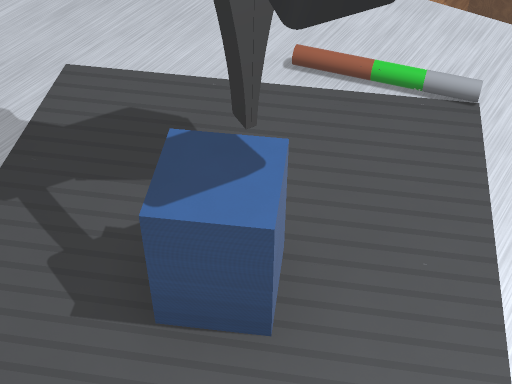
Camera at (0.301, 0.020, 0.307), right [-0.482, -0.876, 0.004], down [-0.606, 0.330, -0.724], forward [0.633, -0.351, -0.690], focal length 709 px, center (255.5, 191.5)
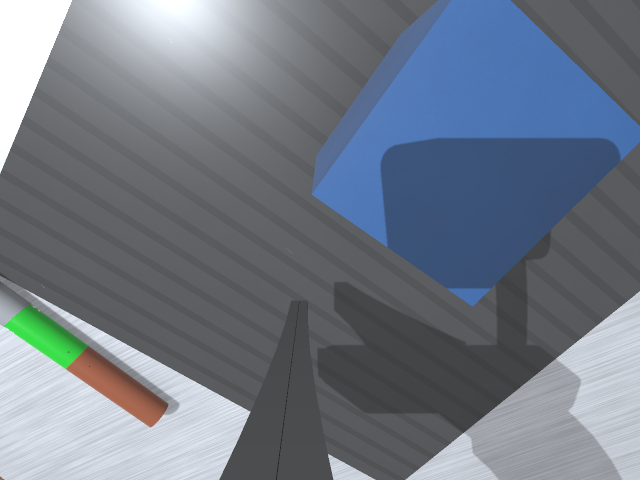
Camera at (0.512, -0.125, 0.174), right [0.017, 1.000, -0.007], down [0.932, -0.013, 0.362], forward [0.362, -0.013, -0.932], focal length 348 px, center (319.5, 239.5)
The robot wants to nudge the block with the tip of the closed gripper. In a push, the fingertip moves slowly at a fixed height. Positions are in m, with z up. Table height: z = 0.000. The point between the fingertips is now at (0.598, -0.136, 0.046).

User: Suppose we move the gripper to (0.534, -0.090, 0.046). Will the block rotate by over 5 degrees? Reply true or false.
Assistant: false

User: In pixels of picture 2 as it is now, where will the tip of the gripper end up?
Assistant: (421, 167)

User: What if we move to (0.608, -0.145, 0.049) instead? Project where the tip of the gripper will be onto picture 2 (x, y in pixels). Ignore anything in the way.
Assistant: (280, 339)

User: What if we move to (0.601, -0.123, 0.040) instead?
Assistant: (330, 314)

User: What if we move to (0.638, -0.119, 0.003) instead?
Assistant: (336, 333)

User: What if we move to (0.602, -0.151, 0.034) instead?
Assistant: (270, 310)
